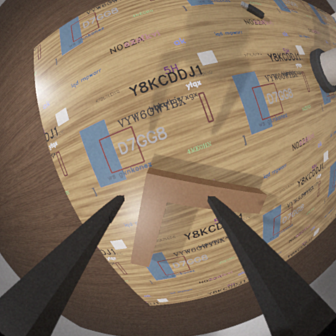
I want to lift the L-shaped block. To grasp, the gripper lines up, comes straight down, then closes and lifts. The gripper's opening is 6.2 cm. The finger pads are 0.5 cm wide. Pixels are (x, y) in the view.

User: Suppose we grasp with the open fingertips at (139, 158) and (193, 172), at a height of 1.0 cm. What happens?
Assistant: The fingers miss it, and close on air.
